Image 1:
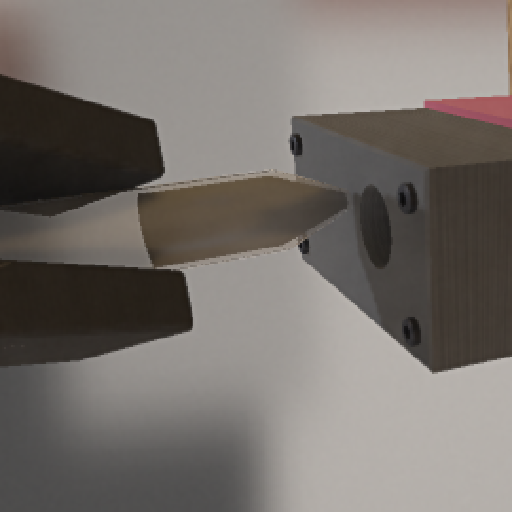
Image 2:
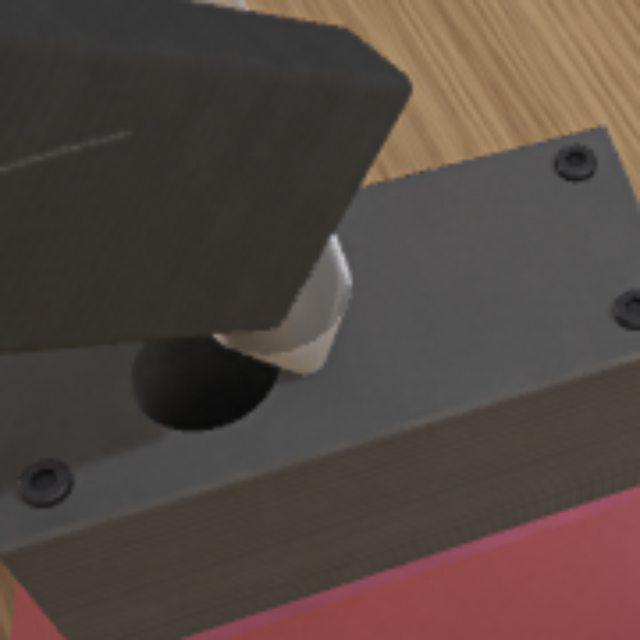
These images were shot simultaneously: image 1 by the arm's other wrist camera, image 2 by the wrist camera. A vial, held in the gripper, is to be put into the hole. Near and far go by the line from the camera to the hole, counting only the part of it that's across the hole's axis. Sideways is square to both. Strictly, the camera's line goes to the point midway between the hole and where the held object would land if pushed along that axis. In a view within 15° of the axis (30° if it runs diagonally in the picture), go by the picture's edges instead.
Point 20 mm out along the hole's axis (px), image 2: [160, 265]

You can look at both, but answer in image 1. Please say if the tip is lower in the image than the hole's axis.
No

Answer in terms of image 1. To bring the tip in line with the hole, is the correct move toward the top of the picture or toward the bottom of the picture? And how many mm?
5 mm down
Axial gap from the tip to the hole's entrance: 1 mm

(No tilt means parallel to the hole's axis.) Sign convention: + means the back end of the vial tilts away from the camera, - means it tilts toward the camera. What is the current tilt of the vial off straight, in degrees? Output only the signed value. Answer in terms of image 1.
-3

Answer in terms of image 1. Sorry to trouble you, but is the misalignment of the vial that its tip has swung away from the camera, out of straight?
Yes

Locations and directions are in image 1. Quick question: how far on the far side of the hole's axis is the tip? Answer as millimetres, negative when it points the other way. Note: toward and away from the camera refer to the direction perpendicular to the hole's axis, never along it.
9
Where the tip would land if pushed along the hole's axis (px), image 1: [354, 198]
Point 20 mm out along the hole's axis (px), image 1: [261, 241]
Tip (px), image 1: [348, 199]

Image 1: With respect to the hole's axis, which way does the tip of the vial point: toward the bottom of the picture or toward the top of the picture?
Up

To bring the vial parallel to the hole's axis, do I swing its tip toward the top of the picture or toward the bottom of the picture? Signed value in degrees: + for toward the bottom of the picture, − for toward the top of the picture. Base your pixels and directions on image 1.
3
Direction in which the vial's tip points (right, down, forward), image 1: [0.86, -0.21, 0.47]
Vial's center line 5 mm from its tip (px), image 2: [296, 335]
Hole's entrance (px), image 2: [206, 369]
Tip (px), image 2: [307, 359]
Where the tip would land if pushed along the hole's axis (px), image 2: [309, 365]
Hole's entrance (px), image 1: [375, 227]
